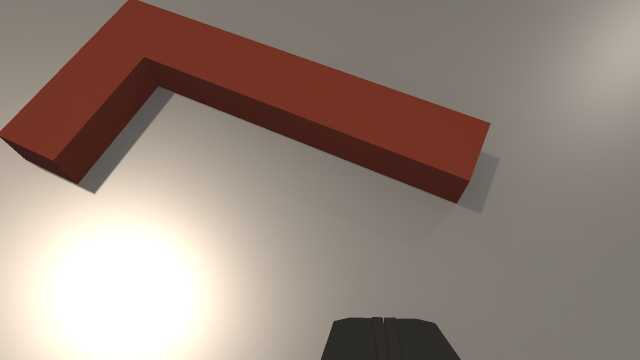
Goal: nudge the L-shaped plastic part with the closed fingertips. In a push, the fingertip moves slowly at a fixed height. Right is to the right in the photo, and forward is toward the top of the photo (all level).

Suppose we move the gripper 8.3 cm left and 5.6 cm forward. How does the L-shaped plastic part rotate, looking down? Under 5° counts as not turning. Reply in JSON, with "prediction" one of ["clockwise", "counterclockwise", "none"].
{"prediction": "clockwise"}

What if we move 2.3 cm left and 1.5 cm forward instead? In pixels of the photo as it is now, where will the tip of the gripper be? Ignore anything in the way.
(262, 252)
